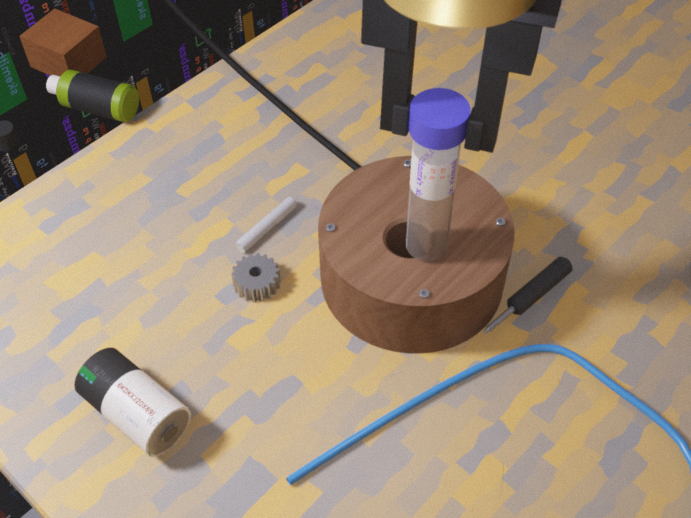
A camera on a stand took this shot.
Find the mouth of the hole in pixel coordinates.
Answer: (409, 237)
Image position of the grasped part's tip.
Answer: (426, 245)
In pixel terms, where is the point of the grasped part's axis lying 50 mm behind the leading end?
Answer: (432, 188)
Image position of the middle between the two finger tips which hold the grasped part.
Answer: (437, 135)
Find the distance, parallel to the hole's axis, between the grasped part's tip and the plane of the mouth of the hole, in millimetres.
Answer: 1.9 mm
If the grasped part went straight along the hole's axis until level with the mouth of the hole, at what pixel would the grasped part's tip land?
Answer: (426, 247)
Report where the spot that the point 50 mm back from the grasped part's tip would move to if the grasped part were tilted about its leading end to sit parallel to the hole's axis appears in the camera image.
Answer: (432, 188)
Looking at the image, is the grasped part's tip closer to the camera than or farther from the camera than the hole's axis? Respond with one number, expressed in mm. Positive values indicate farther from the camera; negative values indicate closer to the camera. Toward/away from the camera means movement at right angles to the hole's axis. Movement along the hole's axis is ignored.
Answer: -6.6
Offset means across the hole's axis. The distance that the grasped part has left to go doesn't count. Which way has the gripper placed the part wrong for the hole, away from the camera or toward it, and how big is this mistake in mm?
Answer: Toward the camera, 6.6 mm.
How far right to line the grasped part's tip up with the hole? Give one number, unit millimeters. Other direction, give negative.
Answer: -10.6
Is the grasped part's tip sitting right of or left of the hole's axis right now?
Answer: right
